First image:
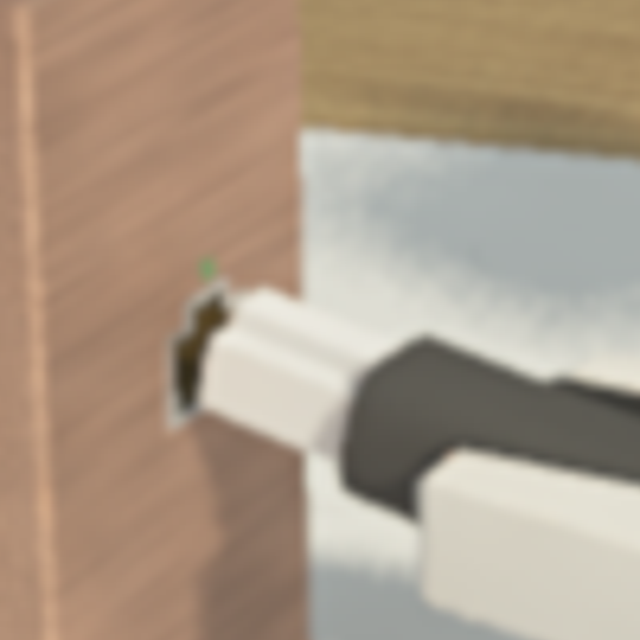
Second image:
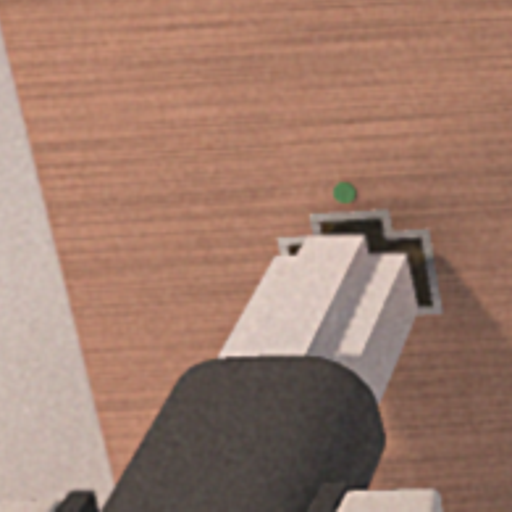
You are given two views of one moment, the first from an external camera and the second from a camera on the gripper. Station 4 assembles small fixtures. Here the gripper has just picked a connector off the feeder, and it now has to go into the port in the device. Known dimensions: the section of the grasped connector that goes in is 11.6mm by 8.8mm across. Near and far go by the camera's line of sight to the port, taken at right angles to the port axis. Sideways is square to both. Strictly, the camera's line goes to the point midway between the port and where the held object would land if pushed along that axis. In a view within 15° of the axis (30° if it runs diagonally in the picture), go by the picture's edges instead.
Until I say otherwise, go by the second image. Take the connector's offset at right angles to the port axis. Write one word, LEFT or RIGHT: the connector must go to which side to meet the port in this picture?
RIGHT

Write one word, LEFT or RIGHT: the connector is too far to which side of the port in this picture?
LEFT

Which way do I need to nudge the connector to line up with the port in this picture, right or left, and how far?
Right, 0.7 mm

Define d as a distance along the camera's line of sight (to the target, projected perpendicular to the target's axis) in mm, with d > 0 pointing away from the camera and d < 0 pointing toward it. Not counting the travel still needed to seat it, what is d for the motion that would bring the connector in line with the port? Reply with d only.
1.0

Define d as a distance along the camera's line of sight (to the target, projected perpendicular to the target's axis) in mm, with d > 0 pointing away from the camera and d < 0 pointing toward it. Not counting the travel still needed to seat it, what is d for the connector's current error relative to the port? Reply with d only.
-1.0

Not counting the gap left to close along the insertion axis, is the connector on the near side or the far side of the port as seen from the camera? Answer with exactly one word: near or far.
near

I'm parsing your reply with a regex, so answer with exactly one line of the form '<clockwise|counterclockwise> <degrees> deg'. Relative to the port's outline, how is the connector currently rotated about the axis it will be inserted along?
clockwise 2 deg

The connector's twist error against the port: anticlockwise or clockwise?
The twist error is clockwise.

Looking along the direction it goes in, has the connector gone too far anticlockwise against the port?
No

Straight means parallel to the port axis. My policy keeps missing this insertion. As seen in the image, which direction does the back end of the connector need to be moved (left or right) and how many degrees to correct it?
Left, 5 degrees

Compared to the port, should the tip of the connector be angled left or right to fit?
Right.

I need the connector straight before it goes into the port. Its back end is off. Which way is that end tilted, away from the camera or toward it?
Away from the camera.
